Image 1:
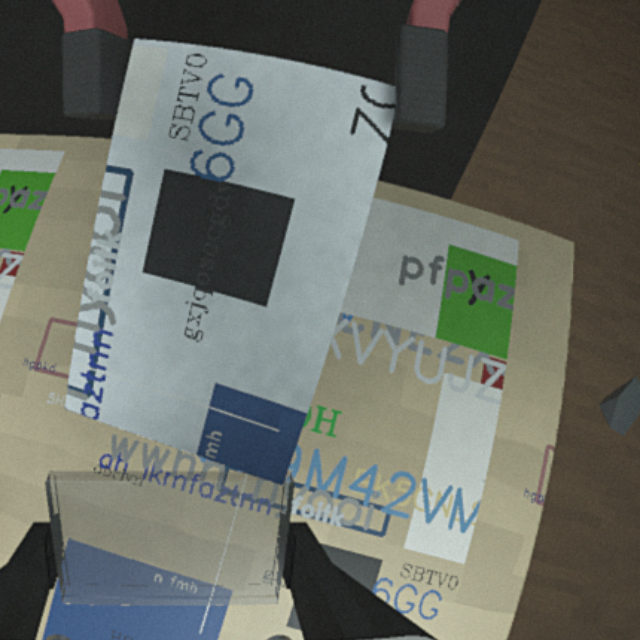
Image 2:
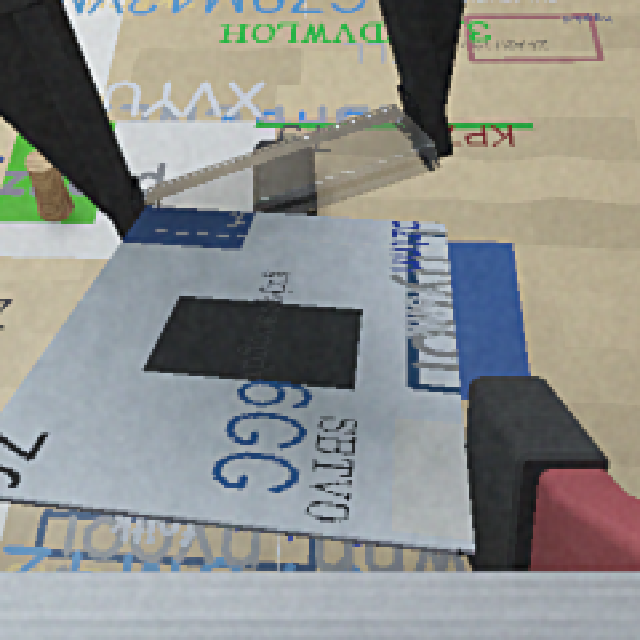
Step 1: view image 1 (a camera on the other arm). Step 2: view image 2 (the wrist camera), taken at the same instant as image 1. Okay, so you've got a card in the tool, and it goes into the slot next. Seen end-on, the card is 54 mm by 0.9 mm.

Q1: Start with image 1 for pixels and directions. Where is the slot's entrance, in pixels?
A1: (169, 475)
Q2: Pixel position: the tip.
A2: (169, 445)
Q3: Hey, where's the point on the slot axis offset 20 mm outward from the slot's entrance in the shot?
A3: (169, 396)
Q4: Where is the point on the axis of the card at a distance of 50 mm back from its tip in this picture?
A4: (222, 224)
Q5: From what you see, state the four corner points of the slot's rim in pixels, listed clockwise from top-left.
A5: (58, 473), (281, 473), (282, 477), (57, 477)
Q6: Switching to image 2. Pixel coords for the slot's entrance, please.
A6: (288, 205)
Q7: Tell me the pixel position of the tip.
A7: (292, 216)
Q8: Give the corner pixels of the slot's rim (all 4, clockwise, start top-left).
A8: (155, 245), (422, 156), (425, 163), (157, 252)
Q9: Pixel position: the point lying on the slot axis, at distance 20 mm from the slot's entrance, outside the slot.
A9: (298, 238)
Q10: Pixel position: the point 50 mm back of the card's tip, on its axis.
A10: (251, 349)
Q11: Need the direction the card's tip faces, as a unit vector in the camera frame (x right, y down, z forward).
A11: [0.18, -0.38, 0.91]
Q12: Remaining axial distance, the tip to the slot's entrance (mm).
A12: 8 mm
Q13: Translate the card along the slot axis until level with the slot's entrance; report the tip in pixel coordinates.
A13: (288, 203)
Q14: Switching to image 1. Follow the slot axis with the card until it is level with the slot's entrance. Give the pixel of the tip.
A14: (169, 476)
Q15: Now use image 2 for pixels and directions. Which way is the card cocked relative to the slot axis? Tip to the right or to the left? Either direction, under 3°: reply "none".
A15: Right
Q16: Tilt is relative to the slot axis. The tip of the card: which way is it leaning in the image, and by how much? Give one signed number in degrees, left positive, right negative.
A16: -12°
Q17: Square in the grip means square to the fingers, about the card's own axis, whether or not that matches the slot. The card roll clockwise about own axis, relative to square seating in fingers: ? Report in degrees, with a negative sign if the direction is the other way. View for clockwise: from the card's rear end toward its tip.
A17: 0
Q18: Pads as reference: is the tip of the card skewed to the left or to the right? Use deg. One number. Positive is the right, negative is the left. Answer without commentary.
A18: +10
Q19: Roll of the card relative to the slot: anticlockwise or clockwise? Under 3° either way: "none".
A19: Clockwise
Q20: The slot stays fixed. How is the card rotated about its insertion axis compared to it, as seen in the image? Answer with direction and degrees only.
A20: clockwise 19 degrees
